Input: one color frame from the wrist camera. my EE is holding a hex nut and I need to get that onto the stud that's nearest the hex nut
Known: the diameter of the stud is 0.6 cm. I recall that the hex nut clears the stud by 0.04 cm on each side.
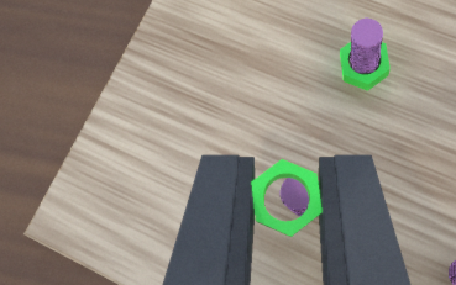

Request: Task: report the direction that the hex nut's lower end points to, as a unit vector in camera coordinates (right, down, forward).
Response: [0.00, 0.29, 0.96]

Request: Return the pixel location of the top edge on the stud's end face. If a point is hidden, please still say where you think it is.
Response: (296, 175)

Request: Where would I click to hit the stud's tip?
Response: (296, 192)

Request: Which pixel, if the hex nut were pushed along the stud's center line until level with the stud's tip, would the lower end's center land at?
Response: (291, 204)

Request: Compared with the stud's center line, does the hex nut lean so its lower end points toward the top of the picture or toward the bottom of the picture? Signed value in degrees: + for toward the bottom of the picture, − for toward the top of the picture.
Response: 0

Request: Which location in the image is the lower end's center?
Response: (286, 200)

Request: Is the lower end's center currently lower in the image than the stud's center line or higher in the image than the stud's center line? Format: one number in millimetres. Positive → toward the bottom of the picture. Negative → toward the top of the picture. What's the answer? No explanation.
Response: 2

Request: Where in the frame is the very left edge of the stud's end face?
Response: (279, 192)

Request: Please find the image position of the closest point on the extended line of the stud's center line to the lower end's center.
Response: (292, 186)
